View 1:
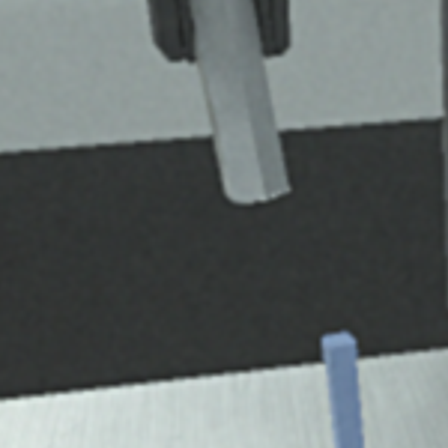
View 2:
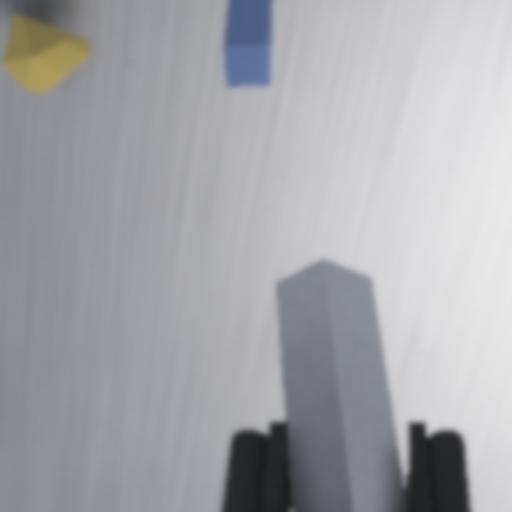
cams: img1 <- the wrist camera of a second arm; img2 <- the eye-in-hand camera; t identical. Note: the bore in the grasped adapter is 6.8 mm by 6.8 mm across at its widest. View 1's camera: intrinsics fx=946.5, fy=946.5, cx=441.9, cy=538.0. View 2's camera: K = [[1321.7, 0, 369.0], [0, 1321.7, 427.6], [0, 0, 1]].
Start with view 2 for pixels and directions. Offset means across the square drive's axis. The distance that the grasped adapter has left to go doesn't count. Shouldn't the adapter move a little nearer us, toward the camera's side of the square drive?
Yes
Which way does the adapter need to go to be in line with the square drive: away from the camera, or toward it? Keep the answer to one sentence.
It needs to go toward the camera.
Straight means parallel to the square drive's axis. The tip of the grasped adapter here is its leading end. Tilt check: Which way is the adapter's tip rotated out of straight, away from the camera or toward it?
The tip is rotated 3.1° toward the camera.
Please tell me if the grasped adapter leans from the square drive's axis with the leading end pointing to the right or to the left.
left
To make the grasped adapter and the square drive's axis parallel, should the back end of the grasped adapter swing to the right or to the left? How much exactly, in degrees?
3.4° left
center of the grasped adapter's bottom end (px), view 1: (257, 193)
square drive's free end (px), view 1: (338, 340)
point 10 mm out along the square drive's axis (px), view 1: (334, 299)
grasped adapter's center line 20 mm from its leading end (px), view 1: (237, 98)
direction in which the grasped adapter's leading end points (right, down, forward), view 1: [0.10, 0.81, 0.57]
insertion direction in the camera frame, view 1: [0.03, 0.80, 0.60]
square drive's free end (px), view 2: (247, 66)
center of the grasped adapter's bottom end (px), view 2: (324, 300)
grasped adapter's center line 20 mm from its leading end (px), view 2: (336, 403)
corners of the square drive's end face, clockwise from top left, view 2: (222, 45), (268, 44), (270, 86), (226, 87)
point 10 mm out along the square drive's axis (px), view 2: (244, 99)
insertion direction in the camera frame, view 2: [-0.04, -0.66, 0.75]
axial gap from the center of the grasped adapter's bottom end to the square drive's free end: 30.4 mm
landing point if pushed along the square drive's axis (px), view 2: (321, 182)
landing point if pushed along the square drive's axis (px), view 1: (275, 318)
